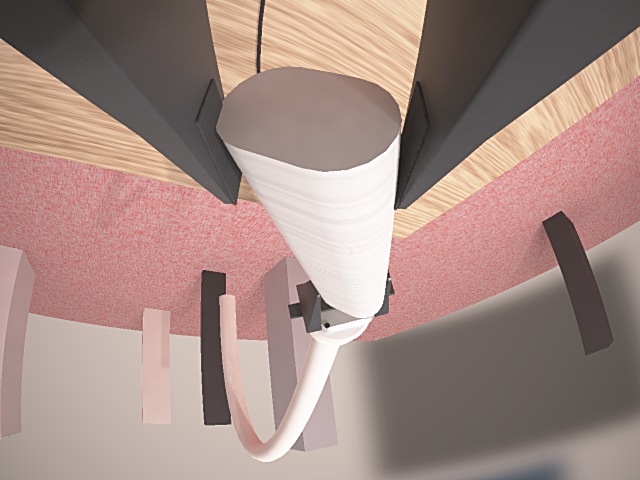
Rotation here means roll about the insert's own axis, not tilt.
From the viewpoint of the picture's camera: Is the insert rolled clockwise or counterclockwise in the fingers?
Clockwise
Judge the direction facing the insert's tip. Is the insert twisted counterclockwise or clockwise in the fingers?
Counterclockwise
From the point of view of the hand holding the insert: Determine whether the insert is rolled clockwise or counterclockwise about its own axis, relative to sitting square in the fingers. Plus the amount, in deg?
Clockwise, 25°
